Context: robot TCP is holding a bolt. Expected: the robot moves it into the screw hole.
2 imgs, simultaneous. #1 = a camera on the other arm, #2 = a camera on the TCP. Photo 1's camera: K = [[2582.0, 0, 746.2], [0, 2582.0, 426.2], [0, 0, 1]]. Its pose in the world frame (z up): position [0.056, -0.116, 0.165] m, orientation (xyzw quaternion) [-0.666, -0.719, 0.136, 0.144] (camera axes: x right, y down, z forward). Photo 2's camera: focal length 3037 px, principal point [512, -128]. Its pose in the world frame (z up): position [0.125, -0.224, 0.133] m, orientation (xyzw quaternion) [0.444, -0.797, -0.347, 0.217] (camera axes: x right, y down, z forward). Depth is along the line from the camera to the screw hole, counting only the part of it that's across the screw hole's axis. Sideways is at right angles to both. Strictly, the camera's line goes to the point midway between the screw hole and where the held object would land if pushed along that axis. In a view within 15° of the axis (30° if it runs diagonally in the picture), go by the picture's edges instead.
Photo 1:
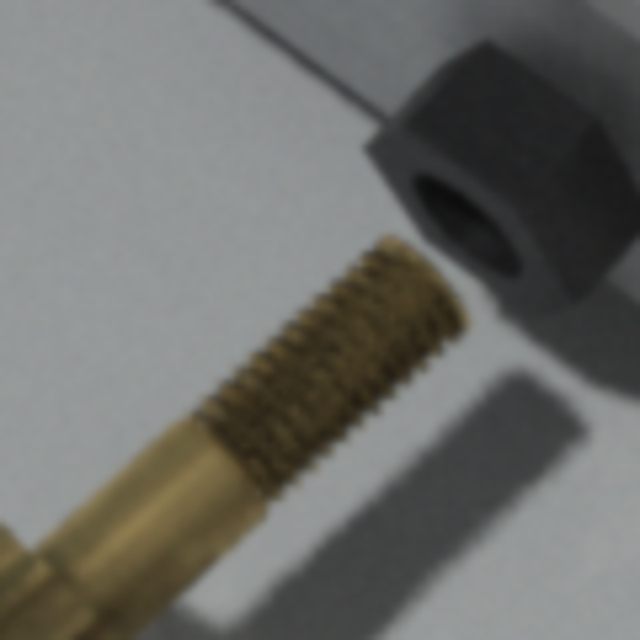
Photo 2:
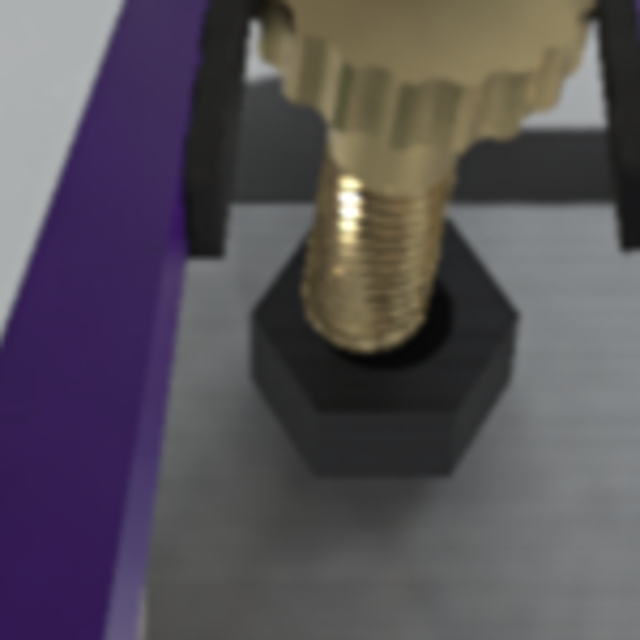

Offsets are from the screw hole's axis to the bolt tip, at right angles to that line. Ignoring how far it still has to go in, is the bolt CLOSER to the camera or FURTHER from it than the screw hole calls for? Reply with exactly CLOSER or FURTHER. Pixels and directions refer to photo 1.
CLOSER

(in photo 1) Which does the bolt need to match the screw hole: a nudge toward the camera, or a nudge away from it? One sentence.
It needs a nudge away from the camera.

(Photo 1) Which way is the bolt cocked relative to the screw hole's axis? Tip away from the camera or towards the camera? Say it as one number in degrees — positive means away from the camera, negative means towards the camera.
-2

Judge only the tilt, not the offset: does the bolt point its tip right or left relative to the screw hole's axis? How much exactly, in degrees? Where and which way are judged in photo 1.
right, 4 deg

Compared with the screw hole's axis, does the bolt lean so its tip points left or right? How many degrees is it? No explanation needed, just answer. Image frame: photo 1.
right, 4 deg
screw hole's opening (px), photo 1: [467, 226]
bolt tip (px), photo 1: [428, 281]
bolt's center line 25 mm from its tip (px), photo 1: [113, 566]
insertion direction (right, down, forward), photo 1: [0.62, -0.71, 0.32]
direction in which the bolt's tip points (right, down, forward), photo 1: [0.68, -0.67, 0.29]
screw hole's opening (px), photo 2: [385, 312]
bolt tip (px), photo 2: [363, 299]
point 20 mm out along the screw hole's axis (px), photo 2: [397, 126]
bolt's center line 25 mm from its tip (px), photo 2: [410, 52]
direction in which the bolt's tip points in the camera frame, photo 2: [-0.14, 0.67, 0.73]
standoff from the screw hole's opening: 0.51 cm
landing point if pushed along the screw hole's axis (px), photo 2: [361, 343]
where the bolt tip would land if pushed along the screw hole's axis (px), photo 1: [484, 222]

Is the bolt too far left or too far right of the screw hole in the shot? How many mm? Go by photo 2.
Left, 1.5 mm

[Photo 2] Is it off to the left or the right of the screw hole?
left

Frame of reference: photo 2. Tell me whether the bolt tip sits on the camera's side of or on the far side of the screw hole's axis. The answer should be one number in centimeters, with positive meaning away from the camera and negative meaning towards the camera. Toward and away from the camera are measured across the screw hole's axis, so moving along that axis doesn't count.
-0.25

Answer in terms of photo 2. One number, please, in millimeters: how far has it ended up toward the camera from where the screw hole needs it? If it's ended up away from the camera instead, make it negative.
+2.5 mm
